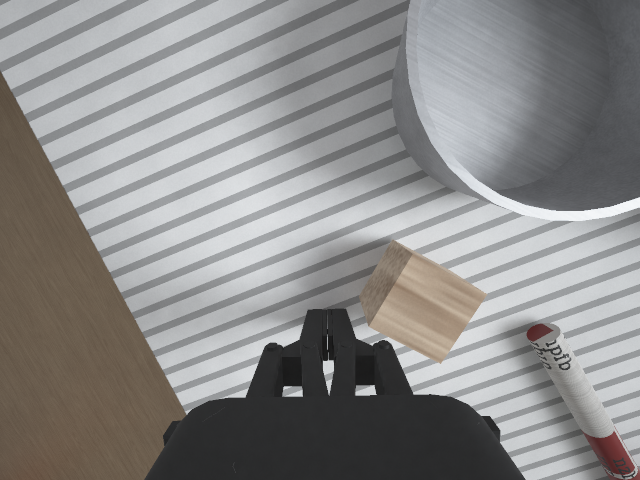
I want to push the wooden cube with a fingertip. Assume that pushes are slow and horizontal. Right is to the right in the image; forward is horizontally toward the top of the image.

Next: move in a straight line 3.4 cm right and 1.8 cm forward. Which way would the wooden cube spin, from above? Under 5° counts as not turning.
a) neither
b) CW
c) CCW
b

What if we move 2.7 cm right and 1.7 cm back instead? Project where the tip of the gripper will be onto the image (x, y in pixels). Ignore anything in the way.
(375, 348)

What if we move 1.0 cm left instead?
(309, 319)

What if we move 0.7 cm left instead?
(314, 319)

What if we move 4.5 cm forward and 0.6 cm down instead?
(327, 237)
